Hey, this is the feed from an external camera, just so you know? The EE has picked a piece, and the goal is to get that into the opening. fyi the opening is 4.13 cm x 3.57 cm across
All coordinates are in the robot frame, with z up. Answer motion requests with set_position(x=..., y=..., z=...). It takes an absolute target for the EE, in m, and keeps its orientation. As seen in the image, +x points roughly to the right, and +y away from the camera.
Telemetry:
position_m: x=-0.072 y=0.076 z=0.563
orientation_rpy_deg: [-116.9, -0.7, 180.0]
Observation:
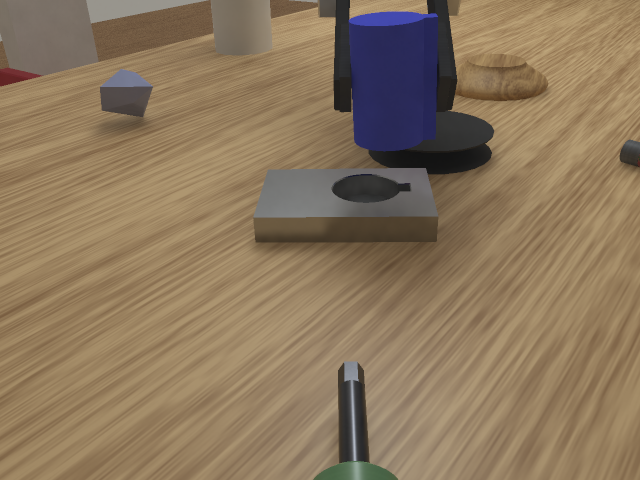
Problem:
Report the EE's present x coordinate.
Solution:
-0.072 m
